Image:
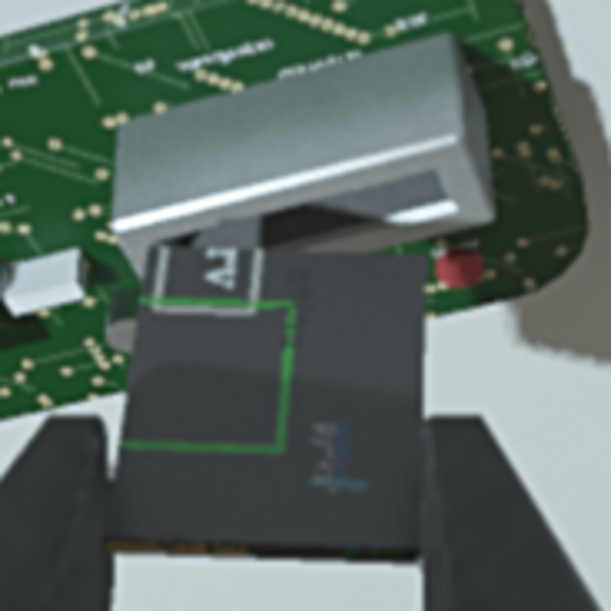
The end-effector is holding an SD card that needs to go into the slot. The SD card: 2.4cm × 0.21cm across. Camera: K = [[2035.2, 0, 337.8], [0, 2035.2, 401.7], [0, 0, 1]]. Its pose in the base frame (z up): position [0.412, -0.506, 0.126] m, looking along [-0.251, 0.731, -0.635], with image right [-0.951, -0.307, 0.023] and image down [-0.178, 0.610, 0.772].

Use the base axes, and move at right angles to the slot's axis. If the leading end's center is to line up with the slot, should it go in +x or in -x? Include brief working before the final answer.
Move right ≈ 1.4 mm, along [-0.95, -0.30, 0.00]
Move away from the camera ≈ 4.4 mm, along [-0.30, 0.95, 0.00]
x: 1.4 × -0.95 + 4.4 × -0.3 = -2.6 mm
Final answer: -x
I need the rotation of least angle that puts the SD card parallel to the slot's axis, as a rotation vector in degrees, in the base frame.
[-1, -4, 0]
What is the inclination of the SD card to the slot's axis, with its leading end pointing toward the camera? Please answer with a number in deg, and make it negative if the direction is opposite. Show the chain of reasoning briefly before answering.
Leading end at (288,258)
30 mm back along its center line: (263,532)
If it were straight, that would be at (290,542)
The difference has a component of 9.4 px toward the camera
At about 7.64 px/mm, that's 9.4 / 7.64 = 1.2 mm
Its tail end leans asin(1.2 / 30) = 2° that way, so its leading end points away from the camera
Final answer: -2
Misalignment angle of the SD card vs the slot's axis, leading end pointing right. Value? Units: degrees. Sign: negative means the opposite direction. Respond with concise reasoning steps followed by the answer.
Leading end at (288,258)
30 mm back along its center line: (263,532)
If it were straight, that would be at (290,542)
The difference has a component of 26.9 px left
At about 13.1 px/mm, that's 26.9 / 13.1 = 2.1 mm
Its tail end leans asin(2.1 / 30) = 4° that way, so its leading end points right
Final answer: +4
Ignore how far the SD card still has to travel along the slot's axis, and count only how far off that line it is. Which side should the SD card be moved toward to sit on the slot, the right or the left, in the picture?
right
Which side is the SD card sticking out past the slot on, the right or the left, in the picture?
left
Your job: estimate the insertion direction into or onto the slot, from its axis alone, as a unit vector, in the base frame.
[0.00, 0.00, -1.00]
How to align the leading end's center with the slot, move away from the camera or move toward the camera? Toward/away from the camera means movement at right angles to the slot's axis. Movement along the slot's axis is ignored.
Away
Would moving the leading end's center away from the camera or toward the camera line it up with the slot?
Away
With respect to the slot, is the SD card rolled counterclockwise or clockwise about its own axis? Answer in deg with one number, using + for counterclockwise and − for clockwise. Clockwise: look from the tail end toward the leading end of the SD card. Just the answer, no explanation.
-19
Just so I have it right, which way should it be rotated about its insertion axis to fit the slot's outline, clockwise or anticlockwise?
Anticlockwise
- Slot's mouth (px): (303,225)
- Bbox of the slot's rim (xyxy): [158, 173, 450, 275]
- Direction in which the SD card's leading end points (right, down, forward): [0.04, -0.74, 0.67]
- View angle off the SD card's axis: 44 deg
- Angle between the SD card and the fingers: 22 deg
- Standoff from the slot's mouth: 8.2 mm
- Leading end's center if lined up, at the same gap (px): (304,292)
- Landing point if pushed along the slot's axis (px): (287,190)
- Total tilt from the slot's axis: 5 deg
